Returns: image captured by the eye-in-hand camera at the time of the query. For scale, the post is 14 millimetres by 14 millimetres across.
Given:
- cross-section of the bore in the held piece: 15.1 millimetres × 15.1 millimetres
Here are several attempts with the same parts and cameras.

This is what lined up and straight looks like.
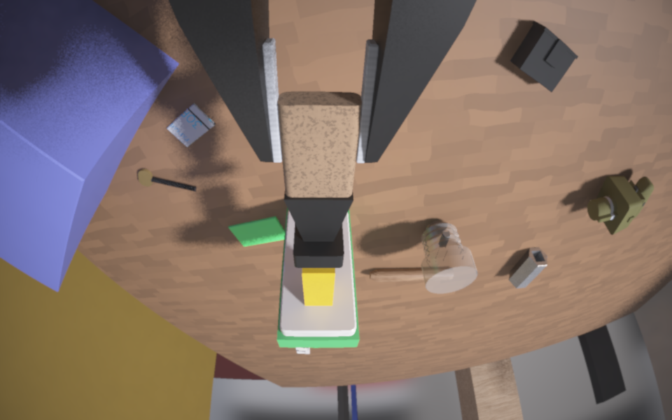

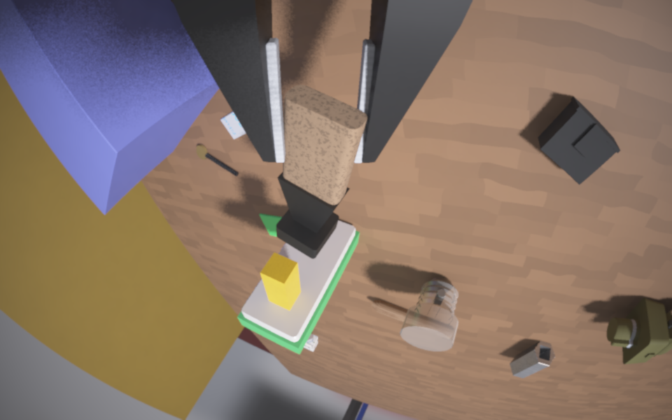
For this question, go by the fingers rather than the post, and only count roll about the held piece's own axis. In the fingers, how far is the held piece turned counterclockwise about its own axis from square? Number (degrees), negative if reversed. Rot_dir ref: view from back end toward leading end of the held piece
-32
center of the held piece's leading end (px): [306, 231]

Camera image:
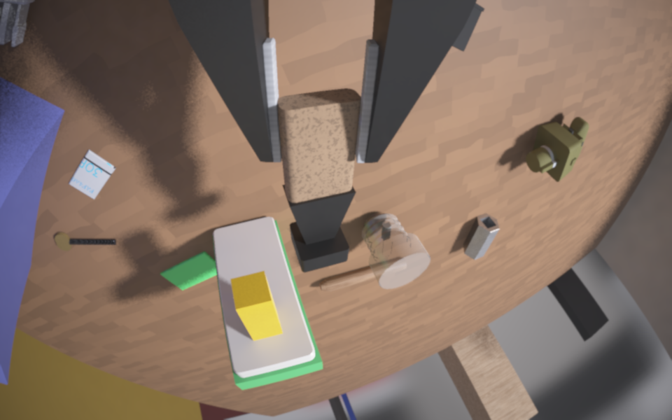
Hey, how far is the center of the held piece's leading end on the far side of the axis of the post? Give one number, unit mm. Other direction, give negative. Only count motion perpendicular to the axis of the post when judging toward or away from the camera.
+12.7
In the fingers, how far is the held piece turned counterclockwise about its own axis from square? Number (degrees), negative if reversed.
+17
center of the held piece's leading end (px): [318, 248]

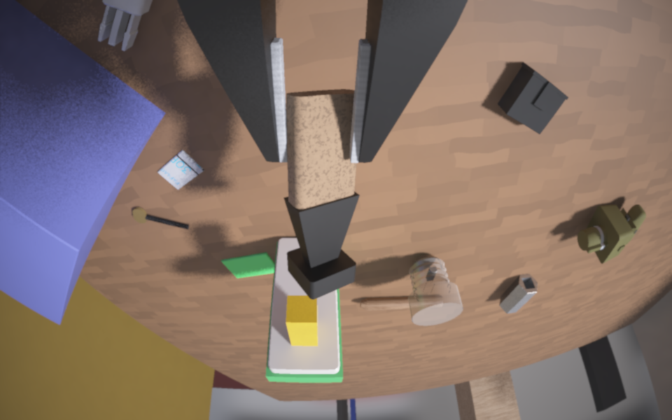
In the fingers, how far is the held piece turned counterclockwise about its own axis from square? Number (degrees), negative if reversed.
+31
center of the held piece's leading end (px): [320, 275]

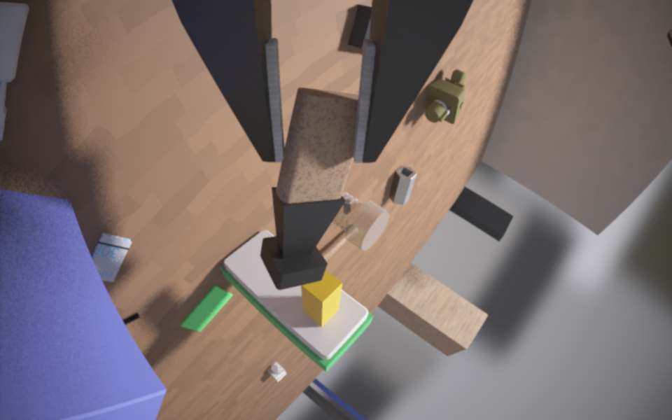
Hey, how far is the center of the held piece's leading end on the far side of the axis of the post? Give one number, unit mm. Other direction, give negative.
-7.8
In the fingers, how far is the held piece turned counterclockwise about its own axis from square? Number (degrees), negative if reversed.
+28
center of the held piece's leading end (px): [290, 267]
